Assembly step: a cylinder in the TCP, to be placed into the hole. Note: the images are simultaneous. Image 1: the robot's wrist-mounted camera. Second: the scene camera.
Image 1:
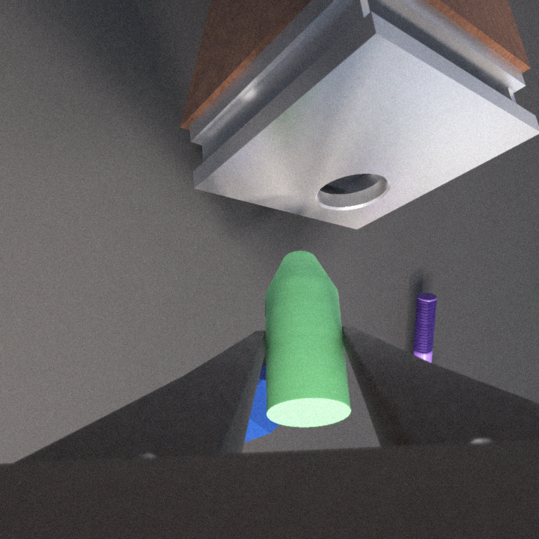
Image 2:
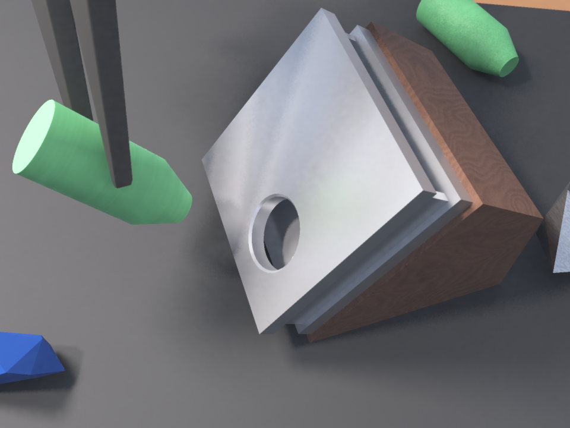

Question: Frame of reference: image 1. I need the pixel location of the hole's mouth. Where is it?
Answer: (352, 193)
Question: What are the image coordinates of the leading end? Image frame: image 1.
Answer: (299, 260)
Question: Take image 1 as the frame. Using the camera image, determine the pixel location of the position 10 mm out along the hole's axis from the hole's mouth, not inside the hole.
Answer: (357, 218)
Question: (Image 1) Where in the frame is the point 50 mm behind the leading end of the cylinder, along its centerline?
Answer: (308, 403)
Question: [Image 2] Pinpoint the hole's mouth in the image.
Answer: (273, 233)
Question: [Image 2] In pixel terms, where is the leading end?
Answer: (181, 208)
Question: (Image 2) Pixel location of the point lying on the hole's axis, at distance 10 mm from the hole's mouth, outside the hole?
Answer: (249, 229)
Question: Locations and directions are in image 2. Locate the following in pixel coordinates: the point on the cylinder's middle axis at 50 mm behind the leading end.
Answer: (43, 140)
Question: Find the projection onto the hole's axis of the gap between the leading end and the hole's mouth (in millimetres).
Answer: 23 mm
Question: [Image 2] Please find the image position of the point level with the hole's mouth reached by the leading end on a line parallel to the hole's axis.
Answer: (236, 216)
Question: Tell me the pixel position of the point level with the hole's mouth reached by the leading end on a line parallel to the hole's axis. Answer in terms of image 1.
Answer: (290, 199)
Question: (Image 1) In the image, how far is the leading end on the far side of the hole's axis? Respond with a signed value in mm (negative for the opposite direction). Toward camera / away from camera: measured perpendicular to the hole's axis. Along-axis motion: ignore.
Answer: -4
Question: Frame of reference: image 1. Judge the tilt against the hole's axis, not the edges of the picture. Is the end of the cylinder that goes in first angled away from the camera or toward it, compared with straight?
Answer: away
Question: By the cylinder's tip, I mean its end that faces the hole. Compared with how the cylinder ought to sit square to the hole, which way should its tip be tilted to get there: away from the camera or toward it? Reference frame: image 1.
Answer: Toward it
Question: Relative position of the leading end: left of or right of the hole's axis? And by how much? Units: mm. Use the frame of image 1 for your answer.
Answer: Left, 22 mm
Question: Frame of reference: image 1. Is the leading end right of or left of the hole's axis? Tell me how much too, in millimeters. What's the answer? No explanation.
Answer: Left, 22 mm
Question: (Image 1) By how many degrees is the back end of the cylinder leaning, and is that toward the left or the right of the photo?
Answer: 3°, toward the left.
